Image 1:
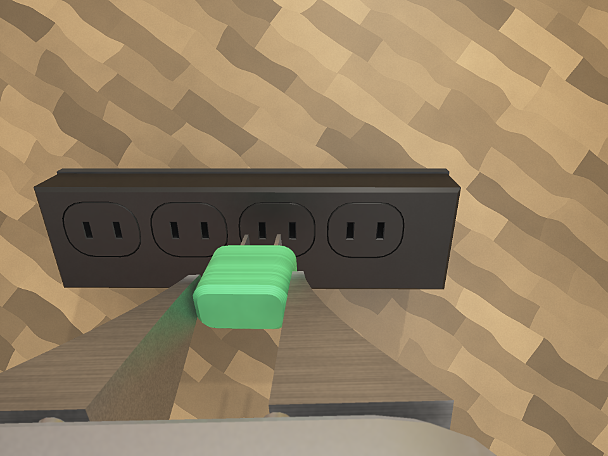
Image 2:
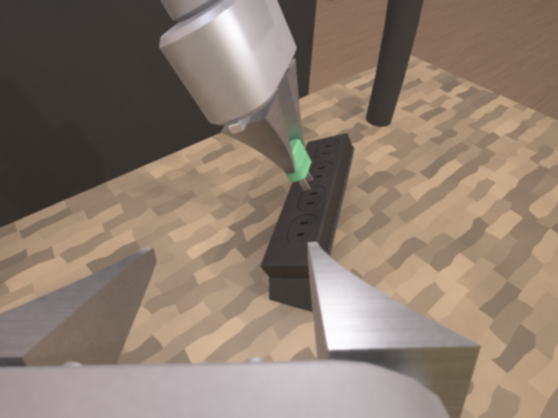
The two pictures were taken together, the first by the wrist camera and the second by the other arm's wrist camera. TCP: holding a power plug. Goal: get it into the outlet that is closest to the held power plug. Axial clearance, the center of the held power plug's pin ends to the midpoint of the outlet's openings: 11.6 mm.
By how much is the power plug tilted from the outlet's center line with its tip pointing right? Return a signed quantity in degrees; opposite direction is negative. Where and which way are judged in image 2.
1
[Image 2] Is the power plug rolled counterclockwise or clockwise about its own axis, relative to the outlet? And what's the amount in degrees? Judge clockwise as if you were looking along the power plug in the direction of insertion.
counterclockwise, 3°
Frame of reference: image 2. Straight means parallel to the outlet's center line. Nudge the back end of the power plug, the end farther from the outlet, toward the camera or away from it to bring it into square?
Toward the camera
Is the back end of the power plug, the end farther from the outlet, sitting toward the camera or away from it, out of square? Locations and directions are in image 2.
Away from it
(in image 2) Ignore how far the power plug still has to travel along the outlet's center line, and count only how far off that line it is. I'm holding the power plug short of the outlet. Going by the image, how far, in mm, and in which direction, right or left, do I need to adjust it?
3 mm, left
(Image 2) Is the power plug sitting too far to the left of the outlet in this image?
No
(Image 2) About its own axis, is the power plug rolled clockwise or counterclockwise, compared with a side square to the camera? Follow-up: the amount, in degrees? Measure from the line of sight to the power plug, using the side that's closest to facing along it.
clockwise, 29°
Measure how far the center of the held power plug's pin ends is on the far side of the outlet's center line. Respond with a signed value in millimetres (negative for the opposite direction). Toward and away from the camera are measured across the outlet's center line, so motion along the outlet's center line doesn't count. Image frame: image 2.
3
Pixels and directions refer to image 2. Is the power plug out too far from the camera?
Yes
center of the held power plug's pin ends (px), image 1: (263, 241)
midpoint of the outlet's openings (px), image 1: (277, 230)
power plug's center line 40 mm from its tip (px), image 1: (241, 307)
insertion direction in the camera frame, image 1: [0.01, -0.42, 0.91]
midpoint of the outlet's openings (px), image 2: (311, 197)
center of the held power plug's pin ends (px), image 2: (308, 185)
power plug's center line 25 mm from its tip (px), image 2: (296, 164)
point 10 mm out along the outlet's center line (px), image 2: (307, 190)
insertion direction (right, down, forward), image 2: [0.43, 0.68, 0.59]
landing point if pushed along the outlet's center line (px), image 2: (313, 194)
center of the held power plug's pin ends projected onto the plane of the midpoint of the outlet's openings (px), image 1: (266, 228)
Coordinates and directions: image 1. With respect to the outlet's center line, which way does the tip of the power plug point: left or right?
right
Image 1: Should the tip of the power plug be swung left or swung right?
It should be swung left.
